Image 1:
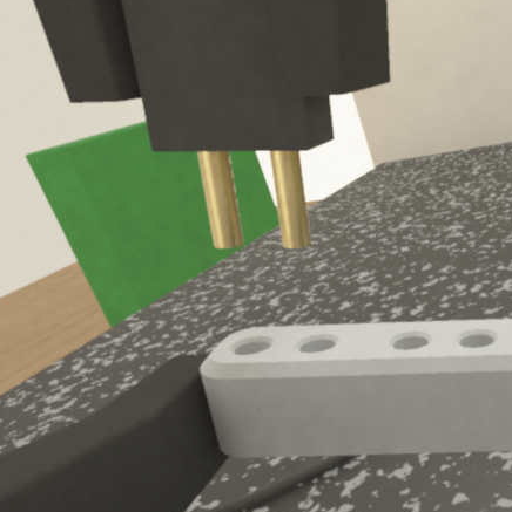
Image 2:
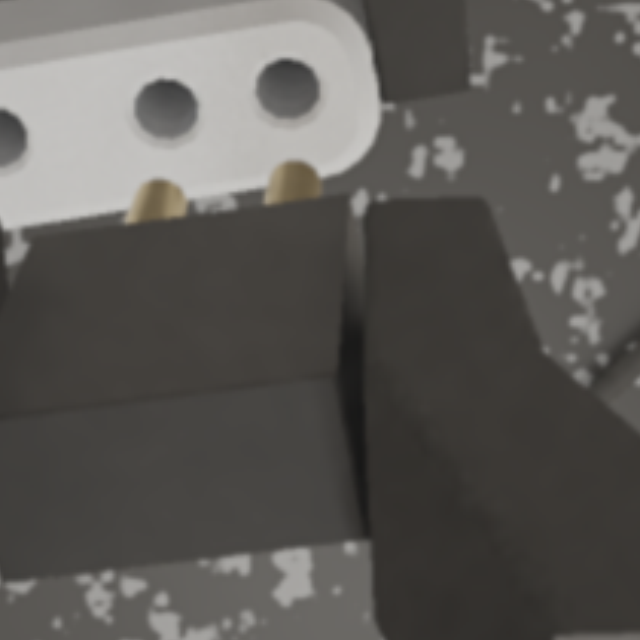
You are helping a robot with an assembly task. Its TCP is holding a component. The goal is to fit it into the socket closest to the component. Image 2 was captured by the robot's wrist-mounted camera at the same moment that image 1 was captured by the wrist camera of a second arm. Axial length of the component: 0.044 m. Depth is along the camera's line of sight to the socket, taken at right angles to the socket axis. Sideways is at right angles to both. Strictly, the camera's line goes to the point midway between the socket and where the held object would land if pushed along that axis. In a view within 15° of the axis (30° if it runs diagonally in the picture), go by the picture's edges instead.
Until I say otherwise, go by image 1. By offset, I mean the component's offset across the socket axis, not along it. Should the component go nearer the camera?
Yes
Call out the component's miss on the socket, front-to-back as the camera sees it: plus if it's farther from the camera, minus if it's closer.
+2 mm
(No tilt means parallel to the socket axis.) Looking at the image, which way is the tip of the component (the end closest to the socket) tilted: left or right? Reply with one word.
left
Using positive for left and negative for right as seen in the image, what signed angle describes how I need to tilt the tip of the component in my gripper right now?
-3°
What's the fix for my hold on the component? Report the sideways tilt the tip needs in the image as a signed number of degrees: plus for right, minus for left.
3°
